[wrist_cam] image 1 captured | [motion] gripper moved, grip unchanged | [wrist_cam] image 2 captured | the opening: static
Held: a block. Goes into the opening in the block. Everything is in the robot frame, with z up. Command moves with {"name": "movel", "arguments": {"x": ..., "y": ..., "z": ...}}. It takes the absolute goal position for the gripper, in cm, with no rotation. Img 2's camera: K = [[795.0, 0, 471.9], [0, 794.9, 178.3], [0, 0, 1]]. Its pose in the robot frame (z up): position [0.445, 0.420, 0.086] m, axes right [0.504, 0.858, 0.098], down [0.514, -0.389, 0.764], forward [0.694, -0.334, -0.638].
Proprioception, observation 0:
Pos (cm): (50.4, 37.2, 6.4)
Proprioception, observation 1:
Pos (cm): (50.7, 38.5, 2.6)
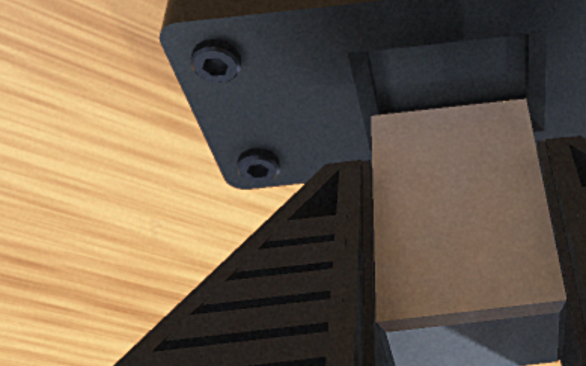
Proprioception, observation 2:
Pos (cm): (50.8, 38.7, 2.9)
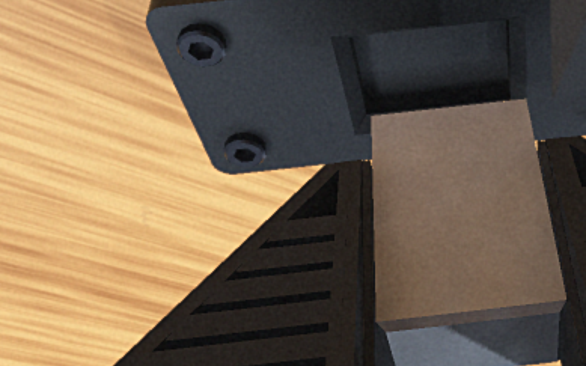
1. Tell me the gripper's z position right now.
2.9 cm

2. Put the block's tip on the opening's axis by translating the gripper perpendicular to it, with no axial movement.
{"name": "movel", "arguments": {"x": 50.7, "y": 38.6, "z": 2.9}}

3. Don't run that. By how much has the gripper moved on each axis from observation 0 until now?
(0.4, 1.5, -3.5)
